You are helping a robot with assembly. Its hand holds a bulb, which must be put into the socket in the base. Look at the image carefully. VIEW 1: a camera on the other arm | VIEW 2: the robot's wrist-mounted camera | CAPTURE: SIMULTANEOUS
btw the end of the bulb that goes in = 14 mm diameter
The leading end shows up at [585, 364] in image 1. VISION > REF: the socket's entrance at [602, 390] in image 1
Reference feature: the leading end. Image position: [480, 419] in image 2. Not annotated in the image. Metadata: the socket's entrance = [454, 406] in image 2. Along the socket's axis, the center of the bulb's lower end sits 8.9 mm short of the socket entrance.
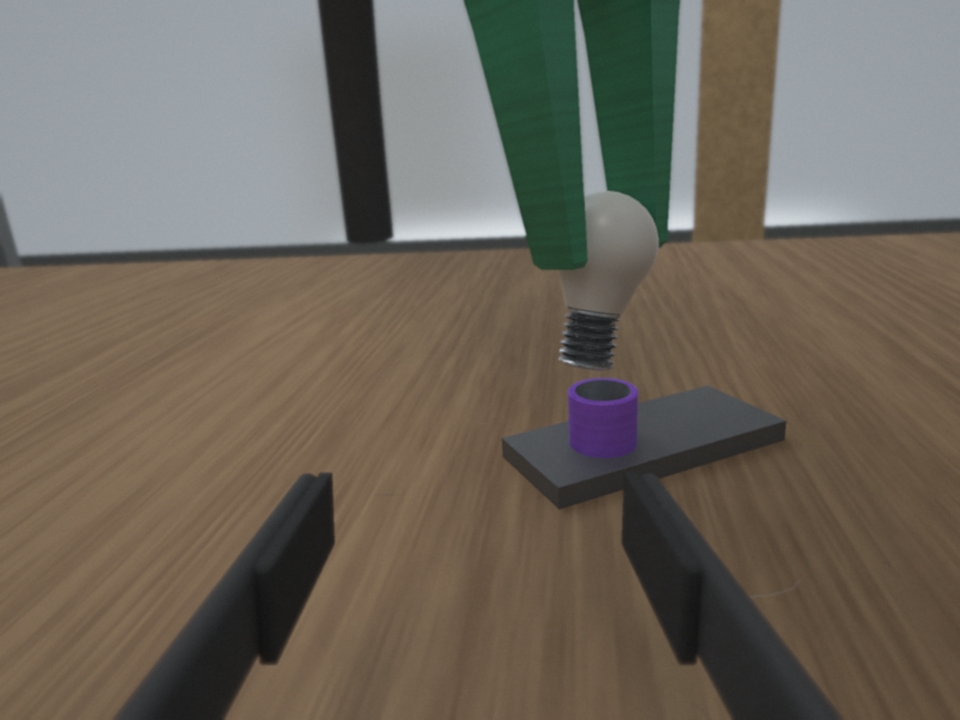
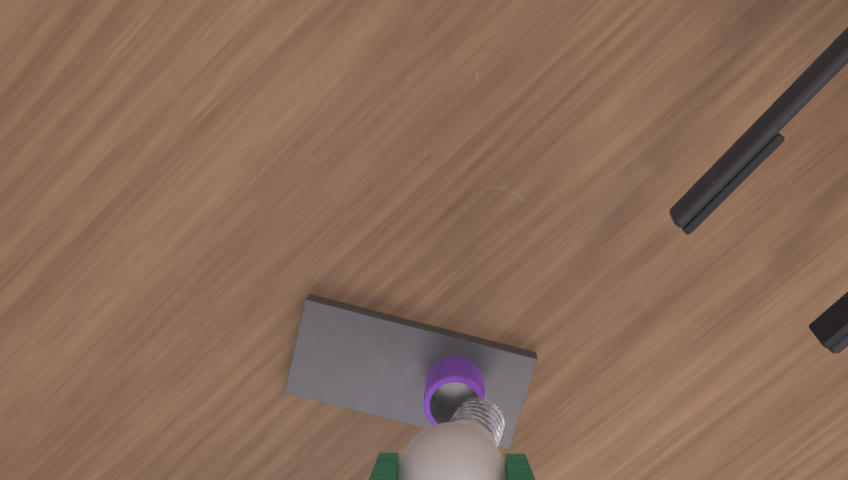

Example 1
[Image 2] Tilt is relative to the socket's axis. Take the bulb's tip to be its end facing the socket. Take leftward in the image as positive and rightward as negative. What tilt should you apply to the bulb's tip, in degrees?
15°
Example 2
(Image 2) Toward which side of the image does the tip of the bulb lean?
Right
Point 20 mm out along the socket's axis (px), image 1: [602, 316]
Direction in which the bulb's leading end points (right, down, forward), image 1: [-0.13, 0.98, 0.16]
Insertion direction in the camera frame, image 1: [0.06, 0.94, 0.33]
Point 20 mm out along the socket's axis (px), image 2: [455, 440]
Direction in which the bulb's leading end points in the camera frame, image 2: [0.29, -0.22, 0.93]
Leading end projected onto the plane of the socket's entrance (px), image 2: [479, 405]
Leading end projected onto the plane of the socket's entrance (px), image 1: [585, 398]
